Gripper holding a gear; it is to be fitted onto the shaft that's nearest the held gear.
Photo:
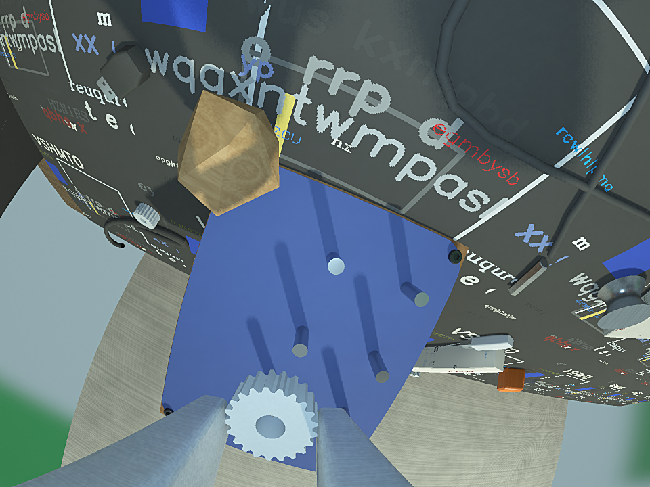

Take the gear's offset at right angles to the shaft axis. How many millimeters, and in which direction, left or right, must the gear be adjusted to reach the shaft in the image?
5 mm, right
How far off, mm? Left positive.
5 mm
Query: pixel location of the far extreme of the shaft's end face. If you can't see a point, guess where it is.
(299, 357)
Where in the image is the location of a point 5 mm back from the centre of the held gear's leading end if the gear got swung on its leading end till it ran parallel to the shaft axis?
(272, 418)
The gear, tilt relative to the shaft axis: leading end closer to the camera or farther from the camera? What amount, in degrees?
7° farther
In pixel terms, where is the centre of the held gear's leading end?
(275, 406)
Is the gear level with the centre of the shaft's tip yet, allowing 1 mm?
No
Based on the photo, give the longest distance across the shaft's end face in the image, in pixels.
15
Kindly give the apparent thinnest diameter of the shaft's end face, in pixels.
13
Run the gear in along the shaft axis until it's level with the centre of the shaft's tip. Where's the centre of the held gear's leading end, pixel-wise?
(286, 352)
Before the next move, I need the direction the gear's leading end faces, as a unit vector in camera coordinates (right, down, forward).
[-0.05, 0.04, 1.00]
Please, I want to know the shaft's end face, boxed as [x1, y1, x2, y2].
[292, 343, 307, 357]
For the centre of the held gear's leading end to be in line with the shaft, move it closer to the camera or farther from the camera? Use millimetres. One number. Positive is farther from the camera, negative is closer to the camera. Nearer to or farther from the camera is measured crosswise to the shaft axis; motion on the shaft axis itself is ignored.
-2
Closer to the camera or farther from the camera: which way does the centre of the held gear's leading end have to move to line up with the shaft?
Closer
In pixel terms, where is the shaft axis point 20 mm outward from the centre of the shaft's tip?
(296, 380)
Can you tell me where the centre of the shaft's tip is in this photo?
(300, 350)
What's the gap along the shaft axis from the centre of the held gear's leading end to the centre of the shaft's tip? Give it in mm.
32 mm
